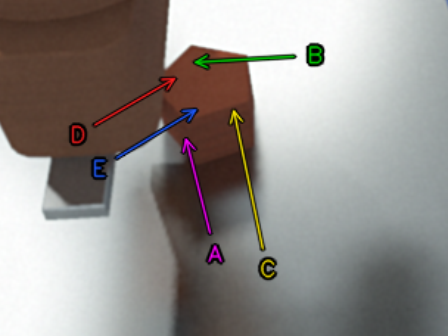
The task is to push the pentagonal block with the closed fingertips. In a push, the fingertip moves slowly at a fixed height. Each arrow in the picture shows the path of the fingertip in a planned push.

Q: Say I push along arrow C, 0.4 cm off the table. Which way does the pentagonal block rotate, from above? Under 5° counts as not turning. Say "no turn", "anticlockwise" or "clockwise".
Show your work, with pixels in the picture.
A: The push goes from [262, 249] to [233, 110].
In the picture, it goes mostly up.
The center of mass is at [209, 102]. Projected to the push's height, it's at [213, 117].
The push's line passes right of the center of mass.
Pushing up, right of the center of mass, turns it counterclockwise.
Answer: anticlockwise
